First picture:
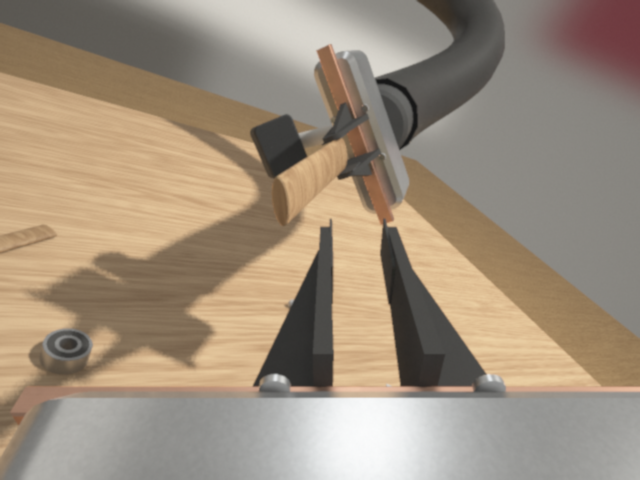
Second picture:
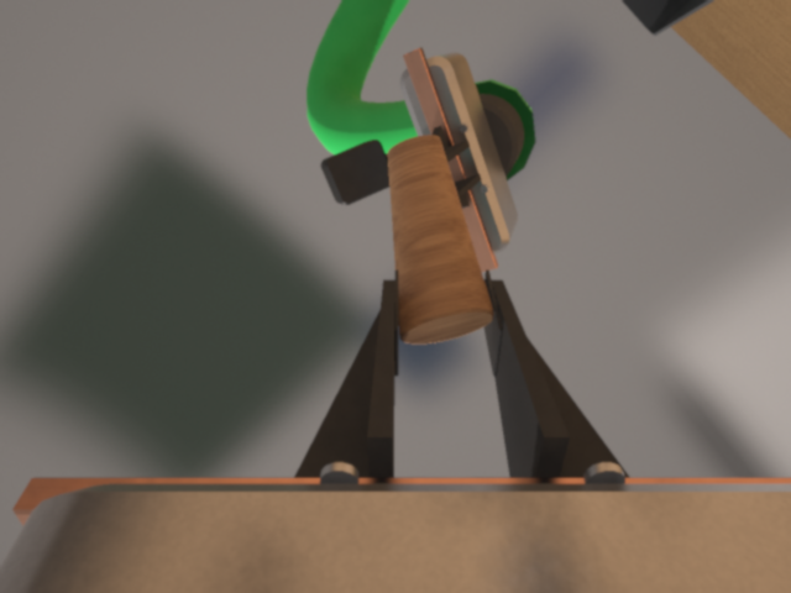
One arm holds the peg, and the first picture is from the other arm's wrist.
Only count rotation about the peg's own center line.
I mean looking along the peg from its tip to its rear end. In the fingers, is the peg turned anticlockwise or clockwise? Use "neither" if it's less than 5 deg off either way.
clockwise
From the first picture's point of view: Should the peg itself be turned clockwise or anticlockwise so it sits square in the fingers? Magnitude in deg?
16.5 deg anticlockwise
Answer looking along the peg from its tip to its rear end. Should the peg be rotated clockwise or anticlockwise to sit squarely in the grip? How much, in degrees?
16.5 deg anticlockwise
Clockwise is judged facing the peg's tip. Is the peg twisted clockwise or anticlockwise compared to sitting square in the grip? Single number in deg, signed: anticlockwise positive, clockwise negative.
-16.5
